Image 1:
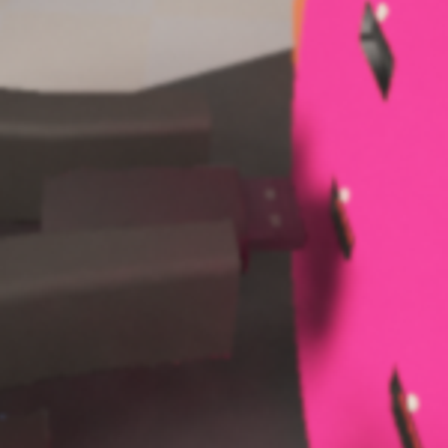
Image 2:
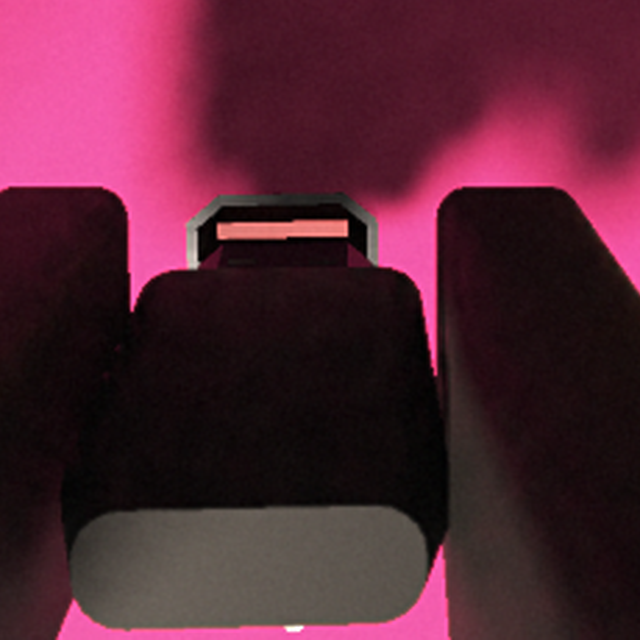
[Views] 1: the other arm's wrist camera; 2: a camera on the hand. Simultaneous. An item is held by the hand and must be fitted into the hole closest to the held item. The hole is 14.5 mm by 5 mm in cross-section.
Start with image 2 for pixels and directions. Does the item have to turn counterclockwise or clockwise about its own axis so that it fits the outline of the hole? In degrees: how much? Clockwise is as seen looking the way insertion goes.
counterclockwise, 1°
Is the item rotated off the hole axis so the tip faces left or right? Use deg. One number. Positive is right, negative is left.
-1
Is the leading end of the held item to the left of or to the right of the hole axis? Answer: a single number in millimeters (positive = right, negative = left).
0.9
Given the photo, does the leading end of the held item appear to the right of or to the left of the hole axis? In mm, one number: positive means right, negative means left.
0.9
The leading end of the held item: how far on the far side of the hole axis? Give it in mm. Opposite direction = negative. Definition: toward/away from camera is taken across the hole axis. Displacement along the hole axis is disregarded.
0.5
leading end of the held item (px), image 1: [298, 216]
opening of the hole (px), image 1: [340, 221]
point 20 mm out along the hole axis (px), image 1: [215, 227]
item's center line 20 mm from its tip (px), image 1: [171, 220]
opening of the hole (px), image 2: [282, 232]
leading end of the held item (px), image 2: [285, 269]
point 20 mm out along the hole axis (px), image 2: [261, 328]
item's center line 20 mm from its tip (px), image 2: [272, 382]
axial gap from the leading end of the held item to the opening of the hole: 6.8 mm
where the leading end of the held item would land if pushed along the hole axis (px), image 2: [291, 240]
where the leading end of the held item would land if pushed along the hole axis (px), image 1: [340, 215]
